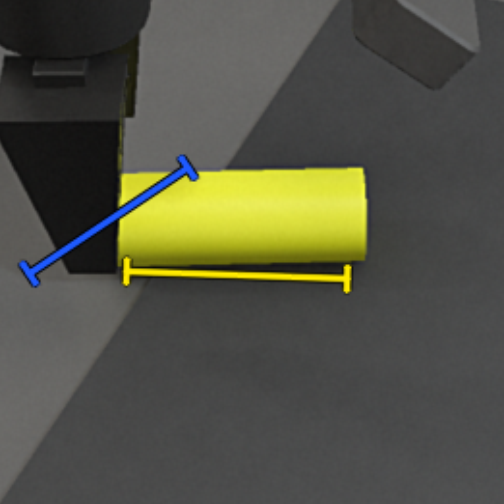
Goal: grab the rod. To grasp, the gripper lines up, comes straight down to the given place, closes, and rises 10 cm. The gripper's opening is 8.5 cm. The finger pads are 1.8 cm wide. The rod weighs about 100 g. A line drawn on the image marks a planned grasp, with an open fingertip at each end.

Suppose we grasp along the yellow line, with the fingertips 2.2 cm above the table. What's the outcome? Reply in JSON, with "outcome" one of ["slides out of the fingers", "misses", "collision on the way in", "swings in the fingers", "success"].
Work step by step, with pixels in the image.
Open fingertips: (126, 271) and (347, 278)
Way in: clear.
Between the pads: nothing. They close 0.6 cm to the side of it.
Answer: {"outcome": "misses"}
